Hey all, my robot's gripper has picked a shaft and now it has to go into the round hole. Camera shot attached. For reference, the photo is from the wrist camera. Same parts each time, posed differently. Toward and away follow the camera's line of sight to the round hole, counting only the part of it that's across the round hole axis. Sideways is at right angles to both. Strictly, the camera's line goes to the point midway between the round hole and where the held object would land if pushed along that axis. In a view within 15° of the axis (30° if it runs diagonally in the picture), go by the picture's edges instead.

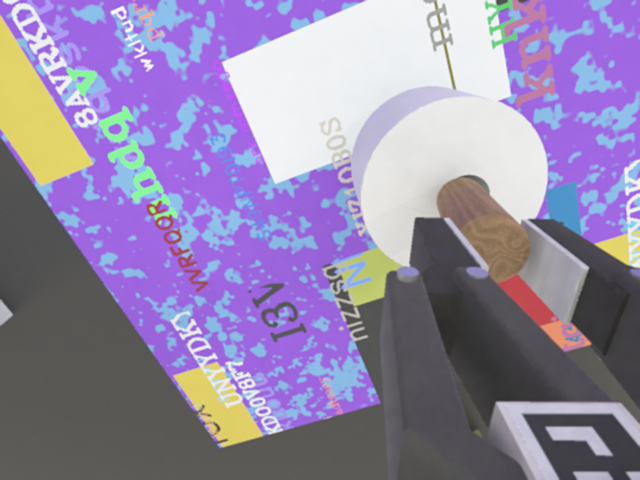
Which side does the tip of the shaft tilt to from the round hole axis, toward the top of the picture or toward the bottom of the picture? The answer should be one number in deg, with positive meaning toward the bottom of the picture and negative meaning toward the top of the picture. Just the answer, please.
7

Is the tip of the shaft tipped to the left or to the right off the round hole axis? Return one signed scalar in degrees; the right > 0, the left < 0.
12

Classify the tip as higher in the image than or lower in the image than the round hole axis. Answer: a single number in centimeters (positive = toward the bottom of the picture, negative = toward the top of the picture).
-0.02

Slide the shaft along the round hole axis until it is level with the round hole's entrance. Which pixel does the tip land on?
(458, 197)

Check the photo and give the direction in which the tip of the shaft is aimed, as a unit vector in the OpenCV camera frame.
[0.20, -0.29, 0.93]

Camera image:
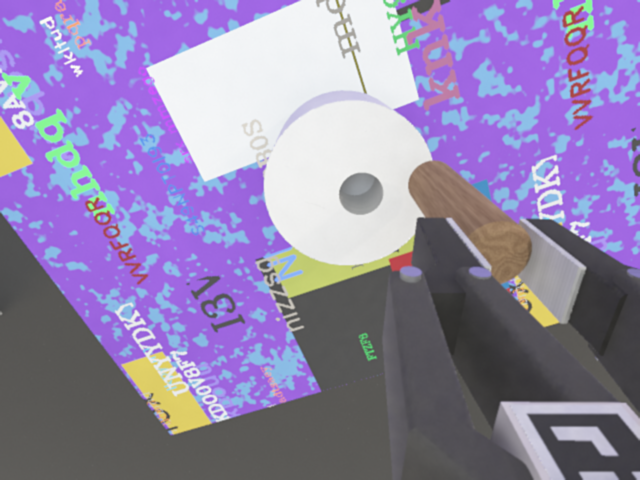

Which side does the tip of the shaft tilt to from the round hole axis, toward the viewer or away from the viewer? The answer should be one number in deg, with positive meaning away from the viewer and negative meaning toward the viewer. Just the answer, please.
0

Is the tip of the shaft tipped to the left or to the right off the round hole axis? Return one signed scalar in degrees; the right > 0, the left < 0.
0

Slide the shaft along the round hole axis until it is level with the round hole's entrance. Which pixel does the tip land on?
(421, 172)

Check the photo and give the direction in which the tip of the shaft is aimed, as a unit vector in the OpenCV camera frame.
[-0.01, -0.42, 0.91]

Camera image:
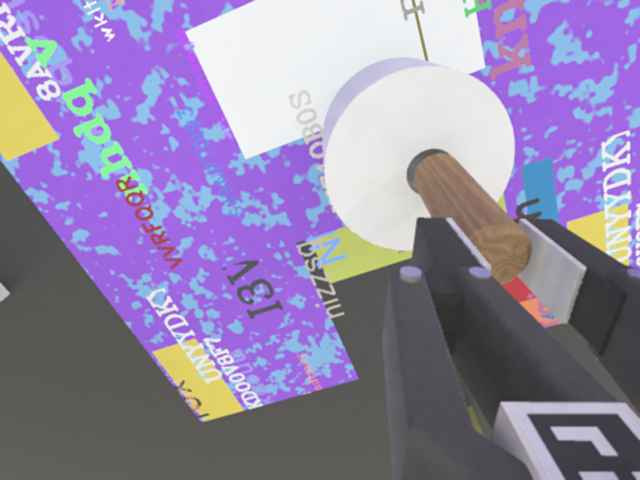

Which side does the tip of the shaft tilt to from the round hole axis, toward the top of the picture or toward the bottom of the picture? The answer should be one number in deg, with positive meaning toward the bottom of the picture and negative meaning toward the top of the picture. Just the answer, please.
0

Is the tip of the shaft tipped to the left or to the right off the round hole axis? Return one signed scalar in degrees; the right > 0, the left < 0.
2

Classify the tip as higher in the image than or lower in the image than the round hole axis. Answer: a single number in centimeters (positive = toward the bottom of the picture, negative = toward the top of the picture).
0.02

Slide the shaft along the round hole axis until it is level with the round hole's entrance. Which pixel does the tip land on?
(435, 173)

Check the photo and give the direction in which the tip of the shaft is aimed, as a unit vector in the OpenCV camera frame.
[0.03, -0.47, 0.88]
